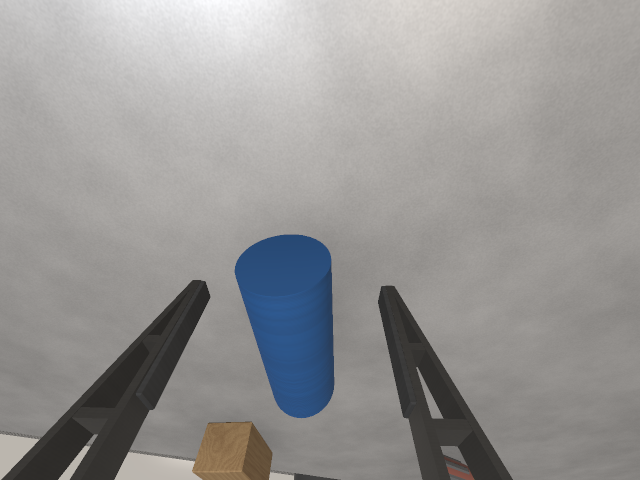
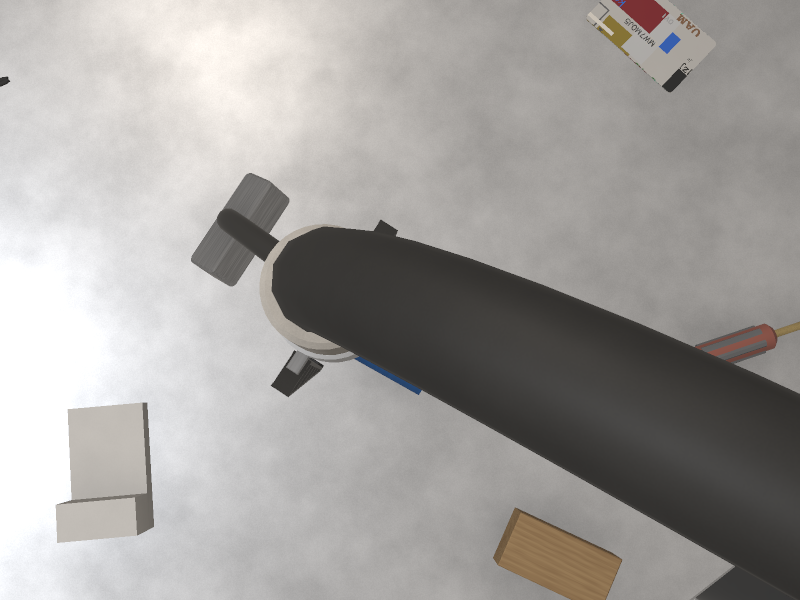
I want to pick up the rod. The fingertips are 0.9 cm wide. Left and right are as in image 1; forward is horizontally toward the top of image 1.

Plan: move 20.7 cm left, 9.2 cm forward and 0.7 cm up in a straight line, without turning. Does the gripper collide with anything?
Yes.
